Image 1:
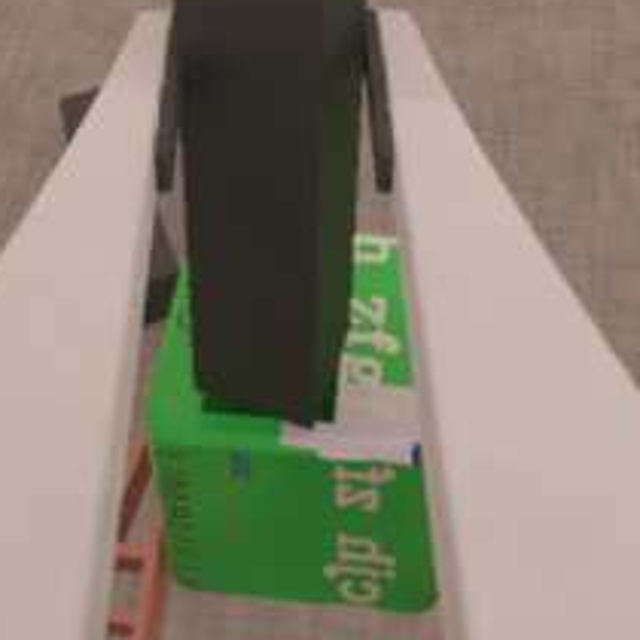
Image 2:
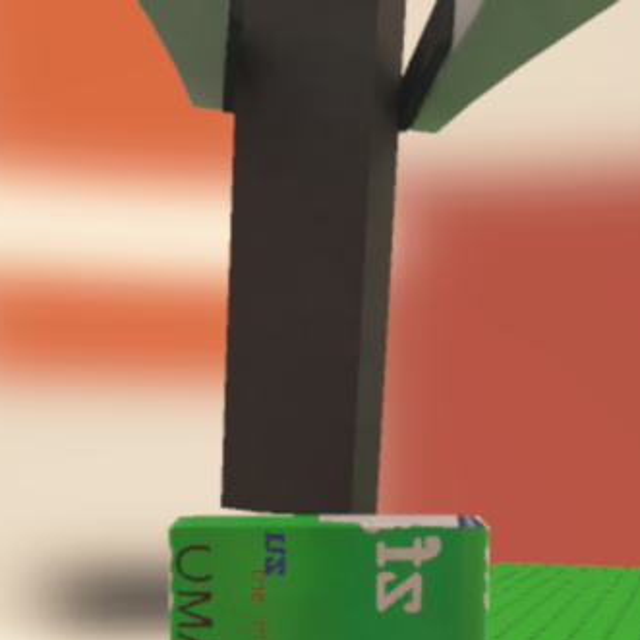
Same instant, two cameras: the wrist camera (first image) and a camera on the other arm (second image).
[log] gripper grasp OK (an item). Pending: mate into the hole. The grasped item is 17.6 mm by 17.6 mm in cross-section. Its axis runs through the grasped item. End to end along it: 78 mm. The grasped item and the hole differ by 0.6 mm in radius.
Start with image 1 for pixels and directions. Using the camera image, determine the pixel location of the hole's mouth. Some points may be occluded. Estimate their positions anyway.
x=275, y=359
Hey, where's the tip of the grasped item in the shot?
x=274, y=358
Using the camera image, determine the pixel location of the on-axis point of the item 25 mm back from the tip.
x=274, y=233
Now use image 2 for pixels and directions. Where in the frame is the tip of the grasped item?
x=302, y=513
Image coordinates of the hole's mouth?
x=302, y=518
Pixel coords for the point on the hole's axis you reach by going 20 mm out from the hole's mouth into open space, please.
x=302, y=368
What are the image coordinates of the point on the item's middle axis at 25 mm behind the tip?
x=311, y=324
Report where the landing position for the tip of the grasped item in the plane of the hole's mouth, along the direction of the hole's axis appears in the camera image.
x=302, y=518
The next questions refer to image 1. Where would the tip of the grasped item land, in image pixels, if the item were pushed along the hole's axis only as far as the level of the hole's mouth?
x=274, y=361
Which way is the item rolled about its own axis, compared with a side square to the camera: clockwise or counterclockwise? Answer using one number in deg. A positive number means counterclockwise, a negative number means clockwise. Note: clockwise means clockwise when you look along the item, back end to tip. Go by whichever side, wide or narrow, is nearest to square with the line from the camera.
-21
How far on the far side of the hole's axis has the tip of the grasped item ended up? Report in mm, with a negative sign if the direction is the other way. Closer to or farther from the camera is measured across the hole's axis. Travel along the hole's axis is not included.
-0.4
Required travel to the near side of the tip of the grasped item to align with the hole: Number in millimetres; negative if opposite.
-0.4
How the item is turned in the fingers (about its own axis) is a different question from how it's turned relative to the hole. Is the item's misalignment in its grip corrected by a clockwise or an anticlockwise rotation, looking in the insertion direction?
Anticlockwise
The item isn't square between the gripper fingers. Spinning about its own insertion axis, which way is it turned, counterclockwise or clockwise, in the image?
clockwise
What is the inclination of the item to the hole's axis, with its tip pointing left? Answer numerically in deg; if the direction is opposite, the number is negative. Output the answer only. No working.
3
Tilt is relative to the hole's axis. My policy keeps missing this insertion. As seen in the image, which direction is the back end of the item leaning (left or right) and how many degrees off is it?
Right, 3 degrees
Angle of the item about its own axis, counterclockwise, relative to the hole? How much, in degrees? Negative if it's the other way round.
-13
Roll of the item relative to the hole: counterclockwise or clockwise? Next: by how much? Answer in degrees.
clockwise, 13 deg
